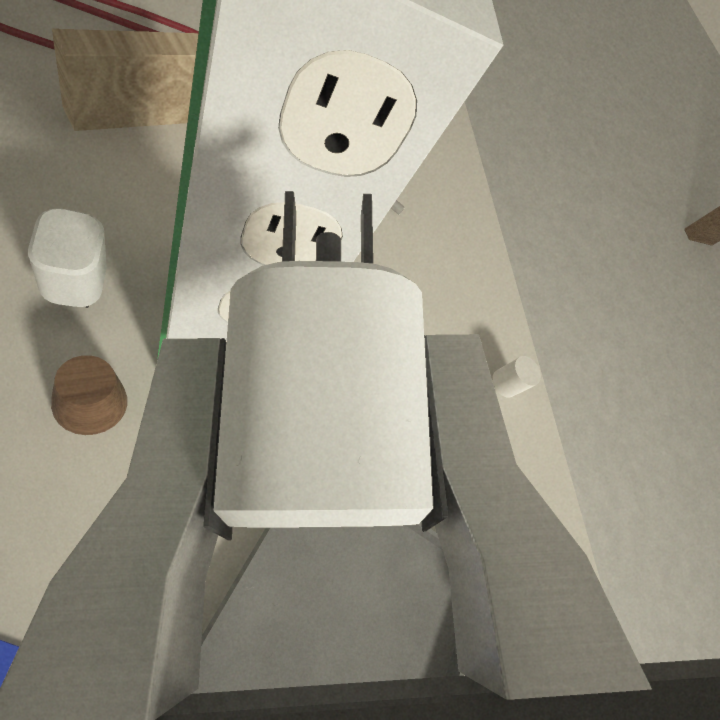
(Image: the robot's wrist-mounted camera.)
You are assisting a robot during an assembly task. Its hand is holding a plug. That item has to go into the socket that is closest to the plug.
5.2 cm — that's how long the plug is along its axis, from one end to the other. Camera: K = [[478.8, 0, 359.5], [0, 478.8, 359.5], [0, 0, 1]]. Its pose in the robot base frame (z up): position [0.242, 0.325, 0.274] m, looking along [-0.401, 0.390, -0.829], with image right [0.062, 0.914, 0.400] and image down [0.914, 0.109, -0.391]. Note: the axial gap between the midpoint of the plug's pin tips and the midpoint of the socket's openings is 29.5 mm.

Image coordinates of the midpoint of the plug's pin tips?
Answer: [328, 219]
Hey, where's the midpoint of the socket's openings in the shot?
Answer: [346, 122]
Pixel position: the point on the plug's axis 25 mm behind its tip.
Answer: [327, 352]
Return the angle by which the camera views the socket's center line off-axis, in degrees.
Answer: 39
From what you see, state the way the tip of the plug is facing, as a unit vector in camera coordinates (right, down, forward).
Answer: [-0.01, -0.96, 0.29]
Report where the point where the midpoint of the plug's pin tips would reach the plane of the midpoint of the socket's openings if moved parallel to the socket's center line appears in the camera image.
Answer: [326, 105]
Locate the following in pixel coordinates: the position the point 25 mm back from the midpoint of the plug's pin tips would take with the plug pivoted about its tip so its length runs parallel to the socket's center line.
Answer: [330, 344]
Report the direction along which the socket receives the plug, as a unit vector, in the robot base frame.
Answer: [-1.00, 0.02, 0.00]
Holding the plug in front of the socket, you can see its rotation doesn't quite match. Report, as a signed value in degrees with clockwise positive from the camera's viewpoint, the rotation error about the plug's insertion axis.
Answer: -20 degrees
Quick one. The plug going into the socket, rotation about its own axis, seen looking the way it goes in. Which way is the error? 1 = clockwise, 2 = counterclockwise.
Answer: 2
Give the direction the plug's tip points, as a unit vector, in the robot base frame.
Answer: [-0.99, 0.00, 0.13]
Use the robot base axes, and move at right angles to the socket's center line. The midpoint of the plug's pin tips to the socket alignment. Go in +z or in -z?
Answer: -z
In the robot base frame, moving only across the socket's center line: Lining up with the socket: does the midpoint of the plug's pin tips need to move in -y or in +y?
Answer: +y
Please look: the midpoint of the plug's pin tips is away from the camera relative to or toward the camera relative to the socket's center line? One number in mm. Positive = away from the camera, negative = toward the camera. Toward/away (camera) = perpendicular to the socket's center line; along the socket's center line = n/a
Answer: -4
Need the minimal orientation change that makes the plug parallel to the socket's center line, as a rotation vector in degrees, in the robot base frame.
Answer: [0, -7, -1]
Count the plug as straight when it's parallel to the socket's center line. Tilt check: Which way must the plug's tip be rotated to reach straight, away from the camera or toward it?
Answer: The tip must be rotated 7° away from the camera.
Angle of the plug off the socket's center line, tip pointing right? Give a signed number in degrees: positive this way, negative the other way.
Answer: +2
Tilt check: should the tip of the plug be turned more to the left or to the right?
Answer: left
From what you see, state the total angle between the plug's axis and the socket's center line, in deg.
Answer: 8
